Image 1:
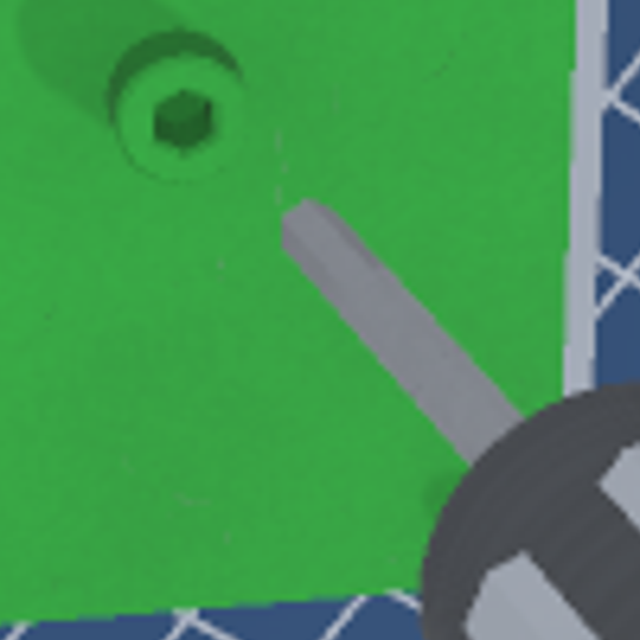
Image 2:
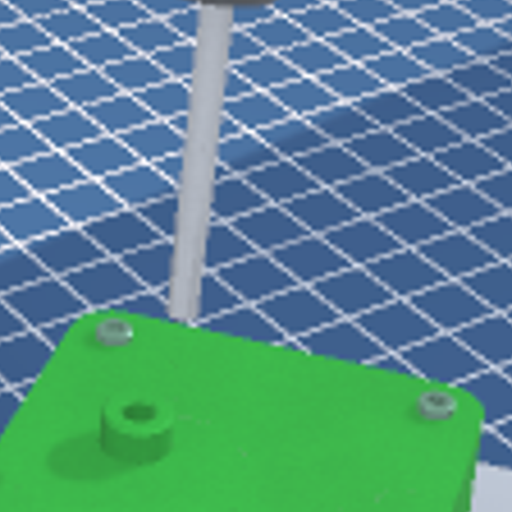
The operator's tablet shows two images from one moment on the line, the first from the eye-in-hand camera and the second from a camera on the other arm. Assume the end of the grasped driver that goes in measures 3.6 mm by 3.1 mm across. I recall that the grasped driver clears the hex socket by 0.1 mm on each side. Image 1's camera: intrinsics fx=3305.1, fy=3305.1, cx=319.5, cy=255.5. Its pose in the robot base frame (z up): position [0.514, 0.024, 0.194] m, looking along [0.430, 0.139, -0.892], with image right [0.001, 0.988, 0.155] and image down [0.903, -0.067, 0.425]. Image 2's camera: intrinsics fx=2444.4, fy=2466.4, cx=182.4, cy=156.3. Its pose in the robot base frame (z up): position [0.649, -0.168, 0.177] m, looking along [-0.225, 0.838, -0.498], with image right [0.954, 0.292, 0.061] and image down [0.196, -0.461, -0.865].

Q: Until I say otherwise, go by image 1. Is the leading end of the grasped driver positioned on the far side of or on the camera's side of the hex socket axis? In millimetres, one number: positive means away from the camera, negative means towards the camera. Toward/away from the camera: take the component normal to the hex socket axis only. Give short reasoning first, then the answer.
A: Image 1: tip at (306, 226), hex socket at (184, 123)
Image 2: tip at (181, 316), hex socket at (138, 410)
Let g be the gap along the axis, d the offset away from image 1's camera, and s the offset to the right in image 1
s ≈ 4.7 mm
In image 1 it looks 7.5 mm out along the axis: 0.41 g + 0.91 d - 0.03 s = 7.5
In image 2 it looks 10.5 mm out along the axis: 0.81 g + 0.58 s = 10.5
Solving: g = 9.6 mm, d = 4.1 mm
Final answer: 4.1
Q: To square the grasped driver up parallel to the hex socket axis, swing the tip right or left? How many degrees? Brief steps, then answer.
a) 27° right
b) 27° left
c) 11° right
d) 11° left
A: Tip at (306, 226)
30 mm back along its center line: (518, 465)
If it were straight, that would be at (400, 487)
The difference has a component of 119.3 px right
At about 20.77 px/mm, that's 119.3 / 20.77 = 5.7 mm
Its back end leans asin(5.7 / 30) = 11° that way, so its tip points left
Final answer: c
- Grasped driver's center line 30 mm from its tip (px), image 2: (211, 53)
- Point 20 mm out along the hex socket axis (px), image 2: (148, 255)
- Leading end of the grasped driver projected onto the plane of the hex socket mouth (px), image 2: (176, 387)
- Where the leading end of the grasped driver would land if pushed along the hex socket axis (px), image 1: (281, 158)
